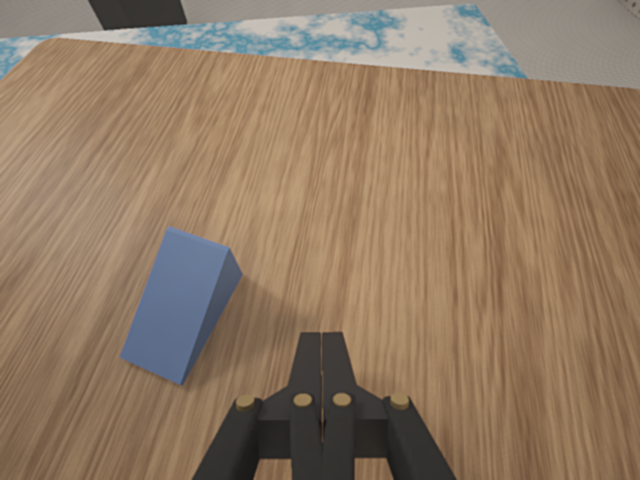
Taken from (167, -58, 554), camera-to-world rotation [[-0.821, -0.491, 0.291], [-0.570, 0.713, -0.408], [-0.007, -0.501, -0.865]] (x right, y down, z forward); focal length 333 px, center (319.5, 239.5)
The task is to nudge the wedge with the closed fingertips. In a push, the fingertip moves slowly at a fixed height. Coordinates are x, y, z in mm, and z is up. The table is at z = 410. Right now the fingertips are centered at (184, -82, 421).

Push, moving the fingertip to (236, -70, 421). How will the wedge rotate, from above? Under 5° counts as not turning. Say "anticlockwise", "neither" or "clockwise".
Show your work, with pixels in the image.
The push goes from (321, 345) to (203, 297).
In the image, it goes mostly left.
The center of mass is at (188, 292).
The push's line passes through the center of mass.
Pushing left, through the center of mass, slides it with almost no turn.
Answer: neither
